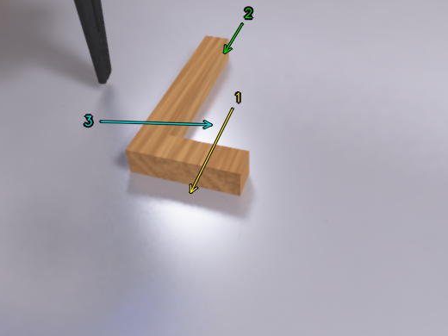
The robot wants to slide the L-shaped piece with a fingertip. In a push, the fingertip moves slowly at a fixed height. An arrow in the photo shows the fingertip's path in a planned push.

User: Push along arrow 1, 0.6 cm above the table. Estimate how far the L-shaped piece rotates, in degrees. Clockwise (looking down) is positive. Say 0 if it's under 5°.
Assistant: 14
